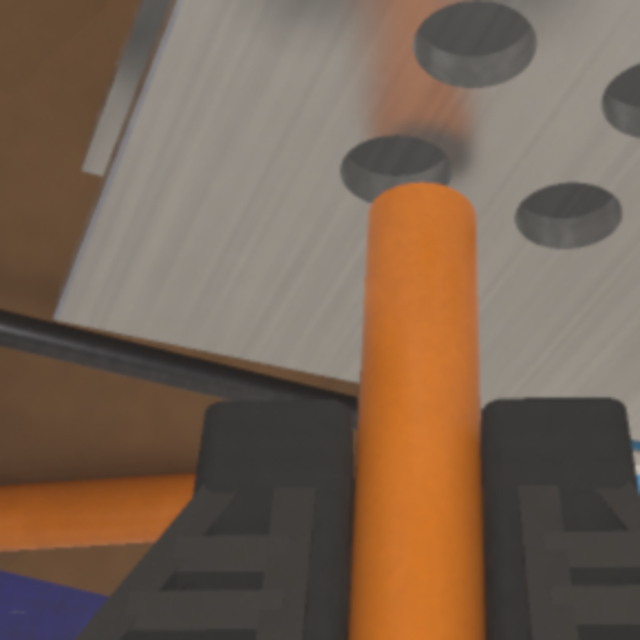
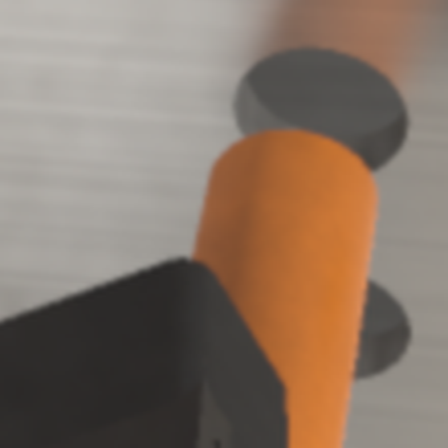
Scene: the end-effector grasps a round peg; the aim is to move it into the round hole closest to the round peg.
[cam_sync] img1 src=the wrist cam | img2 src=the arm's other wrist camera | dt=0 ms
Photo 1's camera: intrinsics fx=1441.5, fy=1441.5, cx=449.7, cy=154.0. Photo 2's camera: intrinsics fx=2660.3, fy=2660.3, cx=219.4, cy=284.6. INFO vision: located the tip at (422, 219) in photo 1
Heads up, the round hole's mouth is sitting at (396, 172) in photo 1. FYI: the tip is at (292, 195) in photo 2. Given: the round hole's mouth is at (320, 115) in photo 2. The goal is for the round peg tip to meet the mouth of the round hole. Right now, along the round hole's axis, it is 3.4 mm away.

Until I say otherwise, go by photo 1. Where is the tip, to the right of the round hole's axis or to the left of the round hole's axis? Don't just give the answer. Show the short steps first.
Tip at (422, 219), round hole at (396, 172)
Gap along the axis ≈ 3.4 mm
Pushed straight in, it lands at (421, 187)
Its miss has a component of 25.4 px to the right
Scale that way ≈ 11.71 px/mm
Offset = 25.4 / 11.71 = 2.2 mm
Answer: Right
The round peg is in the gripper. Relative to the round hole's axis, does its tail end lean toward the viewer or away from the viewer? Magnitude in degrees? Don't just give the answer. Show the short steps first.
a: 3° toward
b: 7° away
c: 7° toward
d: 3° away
If it were straight, the round peg would be seen about 52° from end-on
It's seen about 49° from end-on
Its tail end leans 52 - 49 = 3° toward the viewer, so its tip points away from the viewer
Answer: a
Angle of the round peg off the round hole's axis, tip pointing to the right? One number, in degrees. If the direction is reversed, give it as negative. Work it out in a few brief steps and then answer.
Tip at (422, 219)
30 mm back along its center line: (418, 543)
If it were straight, that would be at (424, 552)
The difference has a component of 6.9 px to the left
At about 14.17 px/mm, that's 6.9 / 14.17 = 0.5 mm
Its tail end leans asin(0.5 / 30) = 1° that way, so its tip points to the right
Answer: +1
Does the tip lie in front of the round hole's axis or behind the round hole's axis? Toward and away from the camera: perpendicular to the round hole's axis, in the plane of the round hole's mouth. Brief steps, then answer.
Photo 1: tip at (422, 219), round hole at (396, 172)
Photo 2: tip at (292, 195), round hole at (320, 115)
Let g be the gap along the axis, d the offset away from photo 1's camera, and s the offset to the right in photo 1
s ≈ 2.2 mm
In photo 1 it looks 3.9 mm out along the axis: 0.77 g + 0.64 d - 0.01 s = 3.9
In photo 2 it looks -0.5 mm across the axis (right is positive): -0.84 d + 0.55 s = -0.5
Solving: g = 3.4 mm, d = 2.0 mm
Answer: Behind
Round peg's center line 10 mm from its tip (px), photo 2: (268, 325)
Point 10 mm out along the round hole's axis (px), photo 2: (291, 245)
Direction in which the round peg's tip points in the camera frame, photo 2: [0.14, -0.69, 0.71]
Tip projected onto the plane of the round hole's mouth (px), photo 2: (302, 151)
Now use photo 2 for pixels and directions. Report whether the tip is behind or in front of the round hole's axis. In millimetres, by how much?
Behind, 2.9 mm
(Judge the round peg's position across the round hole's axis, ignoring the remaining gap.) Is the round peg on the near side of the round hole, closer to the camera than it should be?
No
